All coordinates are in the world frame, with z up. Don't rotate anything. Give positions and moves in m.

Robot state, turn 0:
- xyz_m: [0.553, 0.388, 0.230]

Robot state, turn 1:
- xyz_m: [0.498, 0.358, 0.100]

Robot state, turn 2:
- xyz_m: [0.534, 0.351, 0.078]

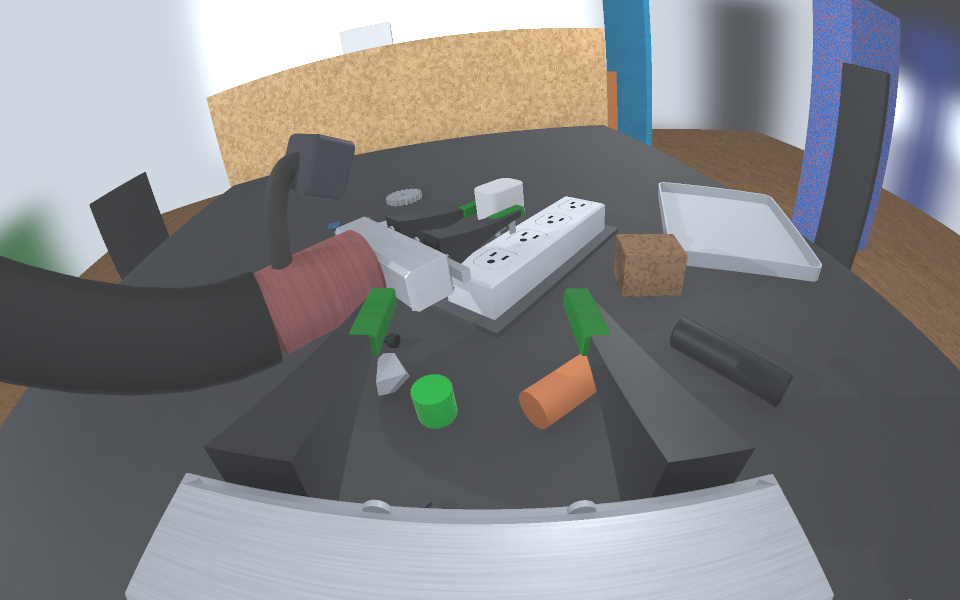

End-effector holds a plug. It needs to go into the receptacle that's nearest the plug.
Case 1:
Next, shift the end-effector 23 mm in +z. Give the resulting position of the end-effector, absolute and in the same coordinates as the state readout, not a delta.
[0.534, 0.351, 0.101]
